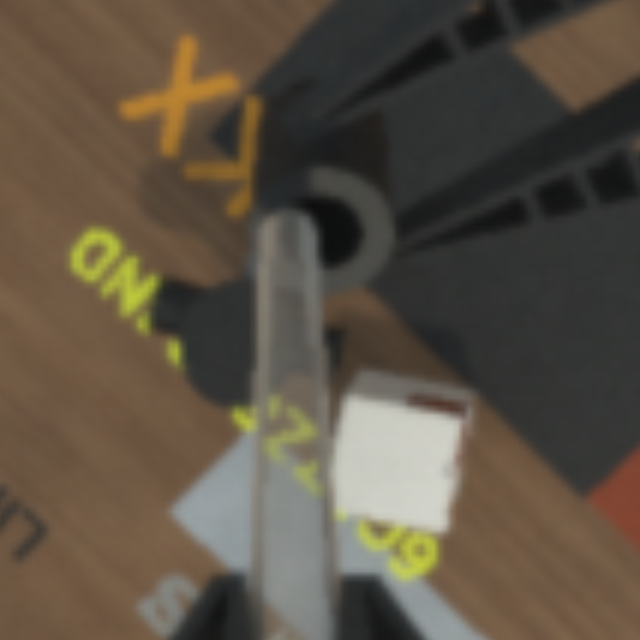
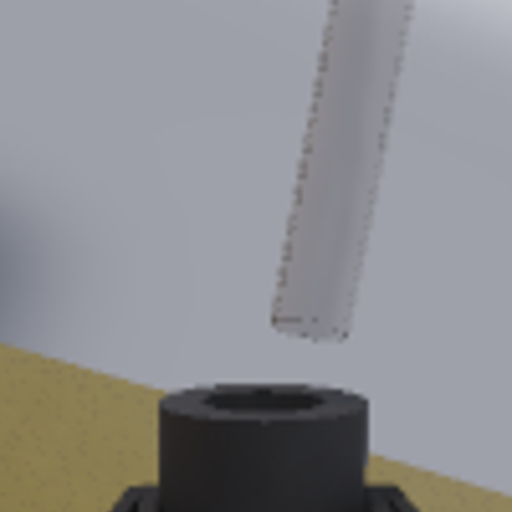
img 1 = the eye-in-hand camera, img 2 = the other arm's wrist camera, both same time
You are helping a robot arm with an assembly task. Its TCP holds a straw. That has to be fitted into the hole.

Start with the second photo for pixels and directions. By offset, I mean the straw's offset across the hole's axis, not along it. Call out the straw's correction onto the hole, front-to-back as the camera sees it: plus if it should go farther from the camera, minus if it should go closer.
-3 mm
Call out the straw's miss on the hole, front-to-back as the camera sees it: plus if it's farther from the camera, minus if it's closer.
+3 mm
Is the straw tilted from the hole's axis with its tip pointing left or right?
Left
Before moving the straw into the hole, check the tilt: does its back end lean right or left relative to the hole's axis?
Right
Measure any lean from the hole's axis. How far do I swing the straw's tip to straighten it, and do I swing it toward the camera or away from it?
6°, toward the camera
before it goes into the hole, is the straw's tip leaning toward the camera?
no
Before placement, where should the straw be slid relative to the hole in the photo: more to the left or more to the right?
It should be slid more to the left.
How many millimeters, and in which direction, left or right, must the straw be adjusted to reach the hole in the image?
5 mm, left
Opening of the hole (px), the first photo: [321, 233]
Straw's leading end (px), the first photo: [288, 237]
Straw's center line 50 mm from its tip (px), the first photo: [290, 350]
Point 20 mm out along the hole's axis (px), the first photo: [321, 297]
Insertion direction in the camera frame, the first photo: [0.01, -0.66, 0.75]
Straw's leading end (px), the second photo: [309, 329]
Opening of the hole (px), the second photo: [263, 401]
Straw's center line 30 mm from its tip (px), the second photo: [362, 54]
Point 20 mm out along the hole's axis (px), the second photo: [263, 213]
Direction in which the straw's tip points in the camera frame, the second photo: [-0.18, 0.91, 0.37]
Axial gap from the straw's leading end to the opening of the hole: 7 mm
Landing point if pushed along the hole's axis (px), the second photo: [308, 395]
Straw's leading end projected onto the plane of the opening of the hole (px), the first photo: [288, 215]
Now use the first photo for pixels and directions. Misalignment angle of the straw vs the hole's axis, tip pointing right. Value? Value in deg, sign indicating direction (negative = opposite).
-1
